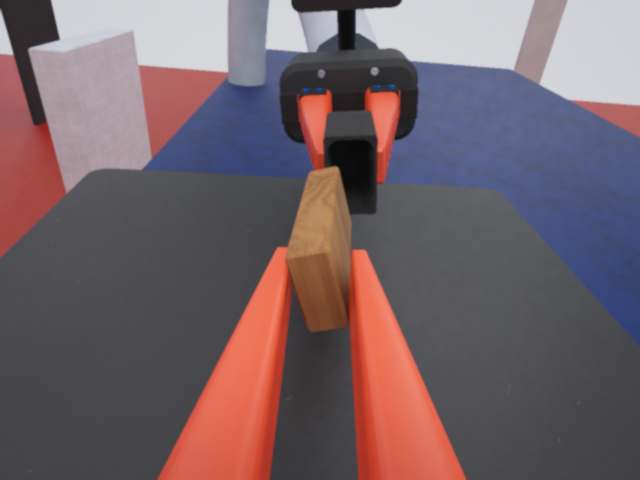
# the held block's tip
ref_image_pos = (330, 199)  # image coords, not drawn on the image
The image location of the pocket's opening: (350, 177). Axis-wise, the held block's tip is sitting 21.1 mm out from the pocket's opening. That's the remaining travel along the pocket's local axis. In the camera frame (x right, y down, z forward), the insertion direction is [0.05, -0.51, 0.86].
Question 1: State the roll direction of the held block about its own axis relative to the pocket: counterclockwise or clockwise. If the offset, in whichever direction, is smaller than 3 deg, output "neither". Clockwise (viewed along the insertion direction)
counterclockwise
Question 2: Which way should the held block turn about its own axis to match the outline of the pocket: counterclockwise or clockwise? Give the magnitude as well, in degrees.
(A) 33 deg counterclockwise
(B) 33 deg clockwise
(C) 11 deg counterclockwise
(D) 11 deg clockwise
D
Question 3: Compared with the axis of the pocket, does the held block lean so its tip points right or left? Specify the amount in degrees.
right, 1 deg
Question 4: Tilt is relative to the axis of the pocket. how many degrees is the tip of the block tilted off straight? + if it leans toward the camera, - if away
-2°
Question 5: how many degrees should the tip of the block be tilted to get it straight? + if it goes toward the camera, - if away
+2°
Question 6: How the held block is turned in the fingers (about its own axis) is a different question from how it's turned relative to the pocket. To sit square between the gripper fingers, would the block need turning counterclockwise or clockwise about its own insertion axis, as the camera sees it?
Clockwise
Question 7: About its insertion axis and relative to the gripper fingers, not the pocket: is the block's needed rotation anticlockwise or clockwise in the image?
clockwise
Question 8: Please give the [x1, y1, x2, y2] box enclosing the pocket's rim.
[326, 138, 373, 212]
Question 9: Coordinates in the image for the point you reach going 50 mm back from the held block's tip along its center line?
(320, 272)
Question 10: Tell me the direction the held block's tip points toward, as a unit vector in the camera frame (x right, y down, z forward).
[0.07, -0.48, 0.87]
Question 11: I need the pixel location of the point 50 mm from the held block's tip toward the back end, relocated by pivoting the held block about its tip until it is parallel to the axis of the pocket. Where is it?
(325, 276)
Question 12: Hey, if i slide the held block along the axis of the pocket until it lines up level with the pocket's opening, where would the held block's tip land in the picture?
(331, 177)
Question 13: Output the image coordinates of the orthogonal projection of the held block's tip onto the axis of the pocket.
(351, 199)
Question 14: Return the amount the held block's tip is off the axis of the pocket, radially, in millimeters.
7.9 mm
